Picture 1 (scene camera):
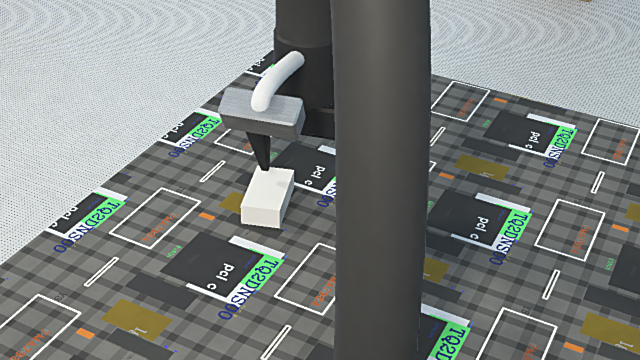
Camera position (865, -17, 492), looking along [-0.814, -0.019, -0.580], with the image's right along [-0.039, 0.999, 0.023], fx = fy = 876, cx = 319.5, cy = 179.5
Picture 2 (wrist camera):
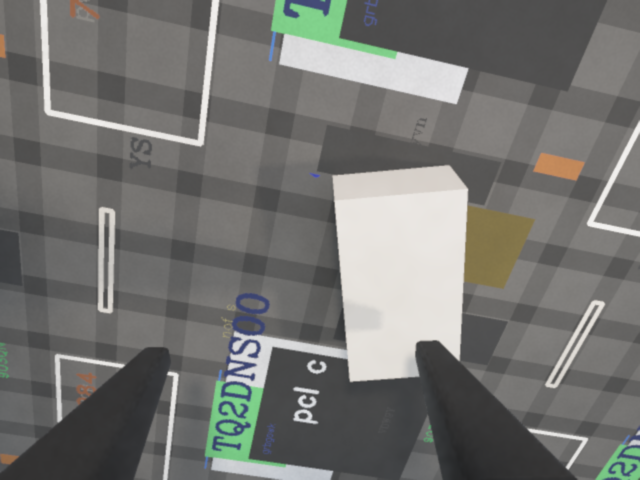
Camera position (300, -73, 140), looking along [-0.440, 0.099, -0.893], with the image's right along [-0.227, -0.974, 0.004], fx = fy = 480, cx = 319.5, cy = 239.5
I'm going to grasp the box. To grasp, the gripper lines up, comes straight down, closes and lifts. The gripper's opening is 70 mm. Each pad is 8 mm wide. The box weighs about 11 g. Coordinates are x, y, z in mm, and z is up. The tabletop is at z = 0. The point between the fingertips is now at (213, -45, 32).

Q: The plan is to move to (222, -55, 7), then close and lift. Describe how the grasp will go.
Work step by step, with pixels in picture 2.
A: Open fingertips: (210, 278) and (428, 272)
Their height above the table: 7 mm
Way in: a finger hits the box at (453, 300).
Answer: A finger hits the box on the way in.
